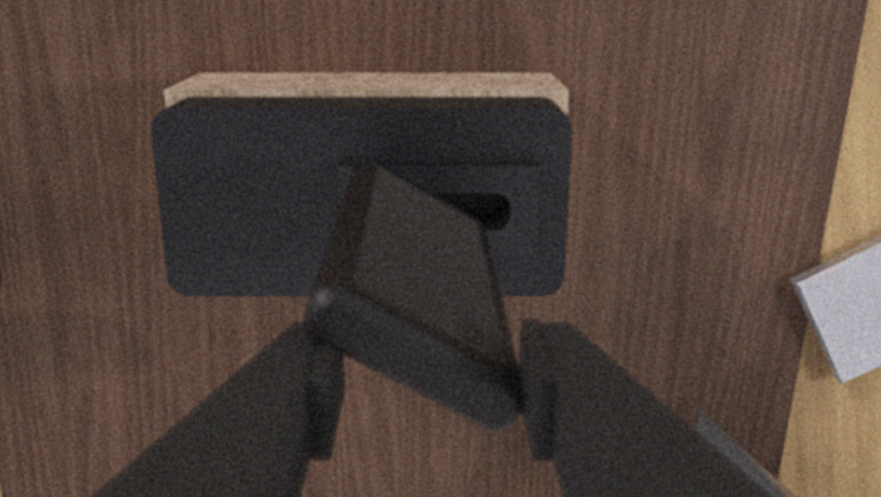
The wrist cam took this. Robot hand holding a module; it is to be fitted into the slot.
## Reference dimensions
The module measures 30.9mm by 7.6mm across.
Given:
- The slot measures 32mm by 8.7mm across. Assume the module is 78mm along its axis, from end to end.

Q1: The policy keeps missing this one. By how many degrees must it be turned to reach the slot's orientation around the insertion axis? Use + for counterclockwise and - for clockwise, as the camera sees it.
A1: 31°
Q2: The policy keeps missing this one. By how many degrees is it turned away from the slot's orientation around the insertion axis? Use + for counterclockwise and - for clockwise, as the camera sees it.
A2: -31°
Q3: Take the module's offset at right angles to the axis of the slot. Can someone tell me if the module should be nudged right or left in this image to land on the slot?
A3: It should be nudged right.
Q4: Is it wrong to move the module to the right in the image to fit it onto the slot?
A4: No
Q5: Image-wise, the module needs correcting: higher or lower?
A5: Lower
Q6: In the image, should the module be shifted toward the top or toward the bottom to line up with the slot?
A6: Toward the bottom
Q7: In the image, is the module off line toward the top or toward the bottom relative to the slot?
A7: Toward the top
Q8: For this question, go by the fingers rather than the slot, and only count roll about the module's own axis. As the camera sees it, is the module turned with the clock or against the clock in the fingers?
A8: with
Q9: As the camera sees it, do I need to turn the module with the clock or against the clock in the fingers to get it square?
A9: against
